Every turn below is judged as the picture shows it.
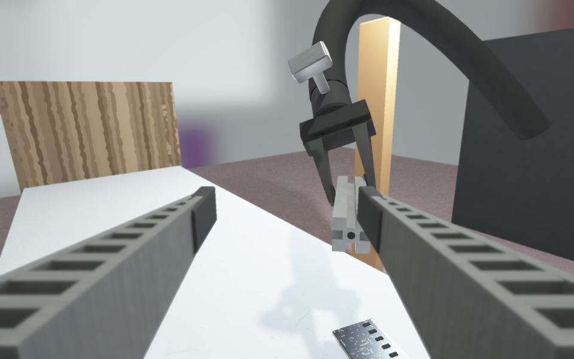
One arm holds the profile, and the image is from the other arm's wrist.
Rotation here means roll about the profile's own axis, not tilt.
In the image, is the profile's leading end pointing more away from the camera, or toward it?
toward

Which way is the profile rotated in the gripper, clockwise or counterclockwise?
clockwise
